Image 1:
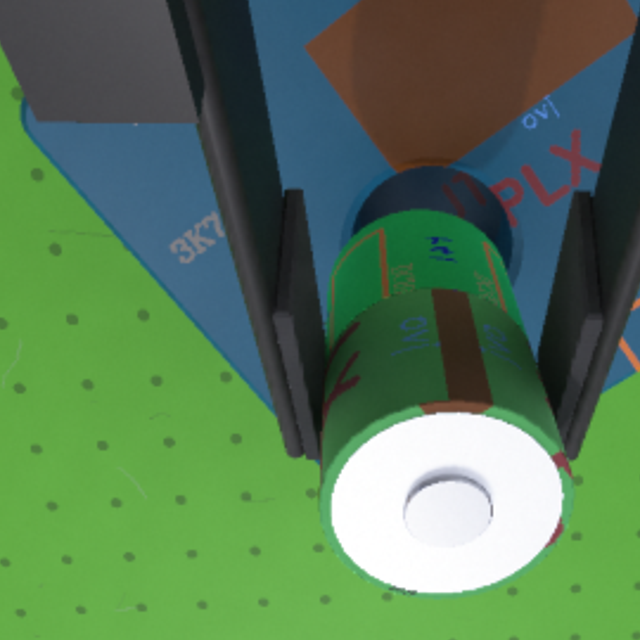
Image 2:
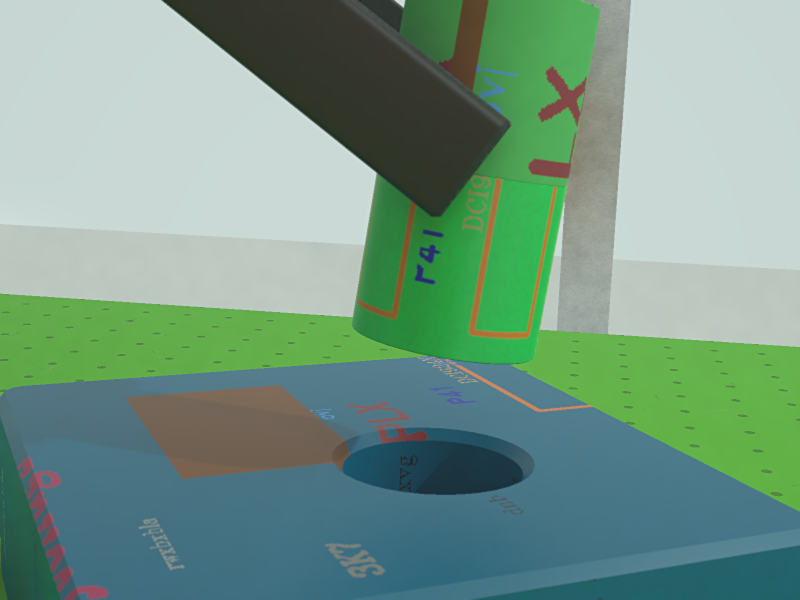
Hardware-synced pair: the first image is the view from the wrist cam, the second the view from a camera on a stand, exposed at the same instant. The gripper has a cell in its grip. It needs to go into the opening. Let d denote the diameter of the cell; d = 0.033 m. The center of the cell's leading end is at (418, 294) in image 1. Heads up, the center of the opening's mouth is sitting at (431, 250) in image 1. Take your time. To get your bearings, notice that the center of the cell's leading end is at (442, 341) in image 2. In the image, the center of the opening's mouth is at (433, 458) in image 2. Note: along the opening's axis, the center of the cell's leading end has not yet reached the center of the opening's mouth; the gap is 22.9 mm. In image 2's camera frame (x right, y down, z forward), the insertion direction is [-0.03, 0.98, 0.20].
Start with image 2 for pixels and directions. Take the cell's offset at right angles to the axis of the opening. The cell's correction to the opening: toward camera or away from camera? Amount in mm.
Away from camera, 2.9 mm.
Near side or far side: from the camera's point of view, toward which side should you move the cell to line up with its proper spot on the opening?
Far side
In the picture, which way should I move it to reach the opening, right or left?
left
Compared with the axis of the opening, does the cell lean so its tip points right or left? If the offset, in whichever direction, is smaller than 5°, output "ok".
left
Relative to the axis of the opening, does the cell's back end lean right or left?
right
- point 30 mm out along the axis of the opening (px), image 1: (433, 300)
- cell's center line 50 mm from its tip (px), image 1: (440, 457)
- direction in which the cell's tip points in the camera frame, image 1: [-0.05, -0.55, 0.83]
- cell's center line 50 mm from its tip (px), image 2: (492, 58)
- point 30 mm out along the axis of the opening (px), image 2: (439, 298)
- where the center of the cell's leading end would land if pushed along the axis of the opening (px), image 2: (437, 463)
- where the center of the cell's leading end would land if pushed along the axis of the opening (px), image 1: (418, 256)
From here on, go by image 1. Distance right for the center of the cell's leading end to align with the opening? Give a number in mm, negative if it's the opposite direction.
2.7
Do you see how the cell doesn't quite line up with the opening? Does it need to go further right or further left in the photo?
It needs to go further right.
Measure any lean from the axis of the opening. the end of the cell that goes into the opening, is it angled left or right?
left
